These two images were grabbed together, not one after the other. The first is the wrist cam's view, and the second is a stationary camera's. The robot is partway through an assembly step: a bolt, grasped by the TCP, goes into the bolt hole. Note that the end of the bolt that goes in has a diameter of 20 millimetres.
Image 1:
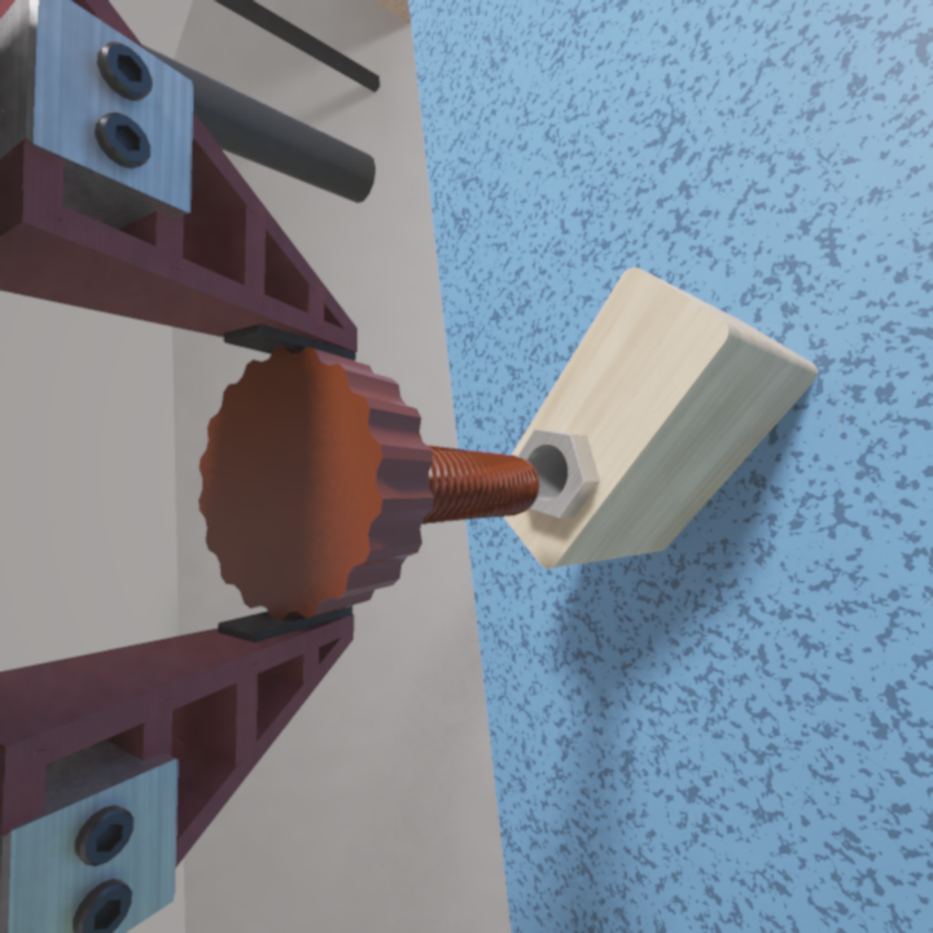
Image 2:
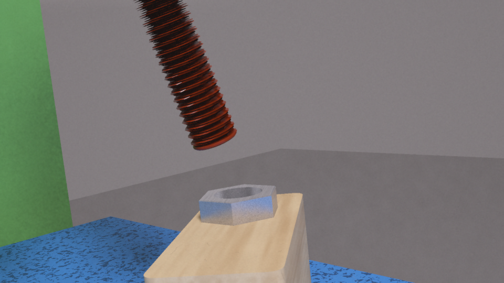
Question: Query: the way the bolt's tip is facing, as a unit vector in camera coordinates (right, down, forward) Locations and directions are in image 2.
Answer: [0.34, 0.90, 0.28]
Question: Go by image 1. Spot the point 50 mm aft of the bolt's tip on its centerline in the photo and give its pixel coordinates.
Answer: [422, 484]
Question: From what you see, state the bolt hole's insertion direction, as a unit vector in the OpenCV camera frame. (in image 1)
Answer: [0.75, 0.02, 0.66]
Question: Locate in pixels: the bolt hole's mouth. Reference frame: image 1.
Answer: [545, 472]
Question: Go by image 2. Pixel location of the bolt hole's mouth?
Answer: [238, 192]
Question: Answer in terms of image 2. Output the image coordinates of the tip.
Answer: [215, 140]
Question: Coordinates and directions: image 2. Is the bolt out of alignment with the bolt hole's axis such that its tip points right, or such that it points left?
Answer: right
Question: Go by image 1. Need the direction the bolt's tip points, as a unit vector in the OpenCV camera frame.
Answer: [0.52, 0.04, 0.85]
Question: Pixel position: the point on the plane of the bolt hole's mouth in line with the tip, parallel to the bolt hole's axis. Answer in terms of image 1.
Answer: [556, 485]
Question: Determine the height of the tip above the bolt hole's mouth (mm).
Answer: 22.5 mm
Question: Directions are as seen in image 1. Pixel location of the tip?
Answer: [513, 485]
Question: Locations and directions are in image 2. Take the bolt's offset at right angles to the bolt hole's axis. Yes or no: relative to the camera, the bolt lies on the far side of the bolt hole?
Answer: Yes
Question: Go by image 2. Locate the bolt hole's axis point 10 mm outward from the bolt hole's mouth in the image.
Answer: [235, 169]
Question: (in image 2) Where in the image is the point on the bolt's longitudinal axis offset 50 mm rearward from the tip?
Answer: [169, 26]
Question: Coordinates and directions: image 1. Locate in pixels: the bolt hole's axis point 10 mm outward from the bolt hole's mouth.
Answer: [527, 471]
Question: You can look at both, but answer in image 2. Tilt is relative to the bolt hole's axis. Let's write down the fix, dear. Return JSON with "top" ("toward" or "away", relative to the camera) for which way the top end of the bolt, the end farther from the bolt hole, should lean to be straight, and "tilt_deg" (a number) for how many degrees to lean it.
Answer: {"top": "away", "tilt_deg": 9}
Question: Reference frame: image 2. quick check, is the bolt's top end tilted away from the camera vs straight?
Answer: no
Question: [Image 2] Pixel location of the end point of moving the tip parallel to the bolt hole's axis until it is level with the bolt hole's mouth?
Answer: [221, 193]
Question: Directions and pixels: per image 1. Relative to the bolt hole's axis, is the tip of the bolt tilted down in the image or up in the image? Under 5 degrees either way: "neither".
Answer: neither
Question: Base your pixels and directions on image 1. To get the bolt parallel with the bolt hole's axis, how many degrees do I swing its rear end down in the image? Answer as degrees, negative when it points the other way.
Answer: 1
